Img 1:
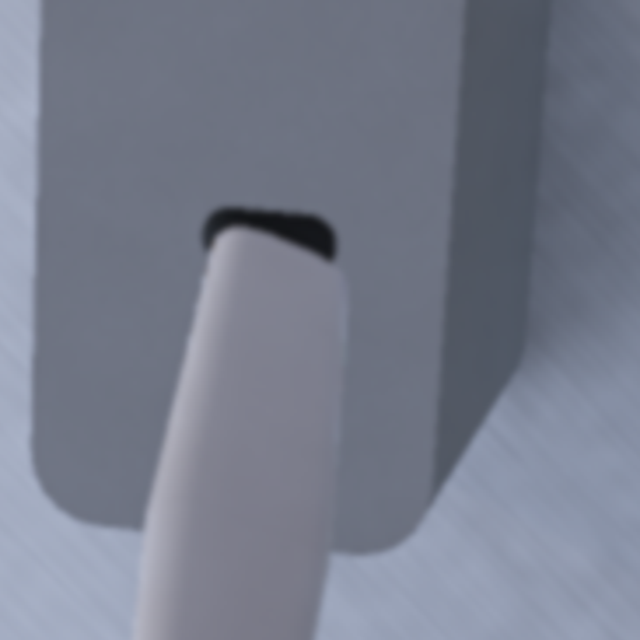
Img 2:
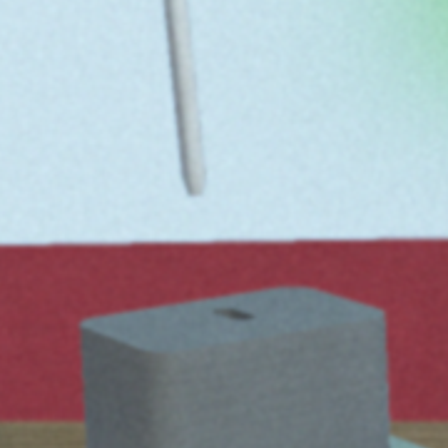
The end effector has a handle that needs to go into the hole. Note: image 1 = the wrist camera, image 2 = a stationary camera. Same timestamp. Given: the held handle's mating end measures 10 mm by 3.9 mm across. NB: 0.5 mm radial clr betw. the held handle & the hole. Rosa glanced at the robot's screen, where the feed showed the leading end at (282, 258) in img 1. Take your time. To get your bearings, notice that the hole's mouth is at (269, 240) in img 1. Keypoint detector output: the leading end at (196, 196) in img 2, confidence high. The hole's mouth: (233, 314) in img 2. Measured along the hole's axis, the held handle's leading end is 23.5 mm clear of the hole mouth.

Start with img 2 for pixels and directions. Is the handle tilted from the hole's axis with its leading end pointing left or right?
right
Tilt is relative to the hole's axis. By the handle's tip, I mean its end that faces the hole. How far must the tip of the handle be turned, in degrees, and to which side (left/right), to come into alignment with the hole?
3.3 degrees, left
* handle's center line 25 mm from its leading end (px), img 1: (267, 357)
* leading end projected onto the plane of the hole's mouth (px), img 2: (201, 311)
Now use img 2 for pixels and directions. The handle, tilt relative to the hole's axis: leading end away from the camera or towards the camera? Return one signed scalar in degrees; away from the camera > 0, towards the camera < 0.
-10.1
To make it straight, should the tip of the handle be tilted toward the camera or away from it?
The tip should be tilted 10.1° away from the camera.
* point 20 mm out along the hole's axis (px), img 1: (208, 291)
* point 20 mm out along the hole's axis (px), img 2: (229, 215)
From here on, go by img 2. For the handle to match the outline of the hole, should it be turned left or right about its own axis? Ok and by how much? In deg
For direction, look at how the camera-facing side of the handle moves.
20.3° right
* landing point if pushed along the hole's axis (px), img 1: (347, 200)
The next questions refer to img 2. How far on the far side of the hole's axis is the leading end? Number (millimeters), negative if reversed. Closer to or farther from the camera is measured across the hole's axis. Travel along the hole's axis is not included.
3.2
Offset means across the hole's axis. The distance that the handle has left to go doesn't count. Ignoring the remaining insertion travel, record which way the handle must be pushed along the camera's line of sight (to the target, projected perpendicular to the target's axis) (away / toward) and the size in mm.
Toward, 3.2 mm
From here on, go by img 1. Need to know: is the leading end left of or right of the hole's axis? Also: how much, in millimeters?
6.2 mm right
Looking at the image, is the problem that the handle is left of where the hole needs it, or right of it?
It's right of it.
